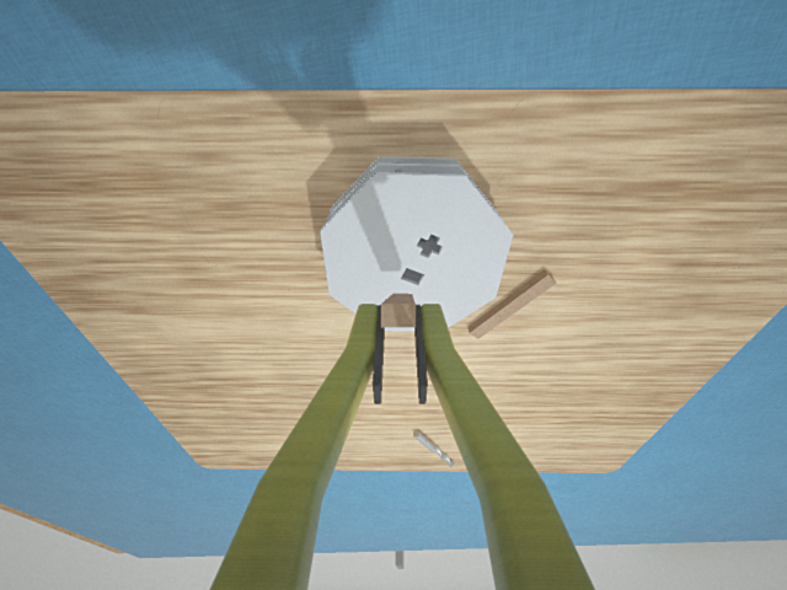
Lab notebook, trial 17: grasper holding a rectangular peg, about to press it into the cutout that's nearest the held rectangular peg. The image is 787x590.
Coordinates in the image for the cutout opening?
[412, 276]
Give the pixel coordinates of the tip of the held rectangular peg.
[402, 300]
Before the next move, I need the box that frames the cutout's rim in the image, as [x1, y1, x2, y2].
[400, 267, 425, 285]
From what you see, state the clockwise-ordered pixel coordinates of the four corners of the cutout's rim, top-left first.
[406, 267], [425, 274], [418, 285], [400, 279]
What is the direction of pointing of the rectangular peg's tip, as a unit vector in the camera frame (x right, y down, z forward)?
[0.05, -0.05, 1.00]
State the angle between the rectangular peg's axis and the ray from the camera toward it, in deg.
4 degrees
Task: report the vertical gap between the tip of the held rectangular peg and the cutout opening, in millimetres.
19.1 mm
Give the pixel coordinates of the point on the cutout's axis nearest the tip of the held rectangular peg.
[413, 296]
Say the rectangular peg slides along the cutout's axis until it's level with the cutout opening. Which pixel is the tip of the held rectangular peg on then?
[402, 280]
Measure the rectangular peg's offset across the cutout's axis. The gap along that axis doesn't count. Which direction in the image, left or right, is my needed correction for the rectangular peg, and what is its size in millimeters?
Right, 6.2 mm
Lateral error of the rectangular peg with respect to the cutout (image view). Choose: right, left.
Left
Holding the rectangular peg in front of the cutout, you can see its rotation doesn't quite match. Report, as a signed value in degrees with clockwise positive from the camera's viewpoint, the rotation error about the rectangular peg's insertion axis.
-24 degrees
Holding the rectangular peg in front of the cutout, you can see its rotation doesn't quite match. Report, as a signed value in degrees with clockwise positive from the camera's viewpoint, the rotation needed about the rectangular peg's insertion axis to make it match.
+24 degrees
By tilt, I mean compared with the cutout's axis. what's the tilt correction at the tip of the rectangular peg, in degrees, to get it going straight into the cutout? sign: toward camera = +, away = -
+35°
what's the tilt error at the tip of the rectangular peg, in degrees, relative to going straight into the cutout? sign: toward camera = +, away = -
-35°
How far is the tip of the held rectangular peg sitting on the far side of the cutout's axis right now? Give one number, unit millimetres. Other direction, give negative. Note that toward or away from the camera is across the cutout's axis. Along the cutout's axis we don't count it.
2.3
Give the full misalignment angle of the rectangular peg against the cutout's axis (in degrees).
35 degrees
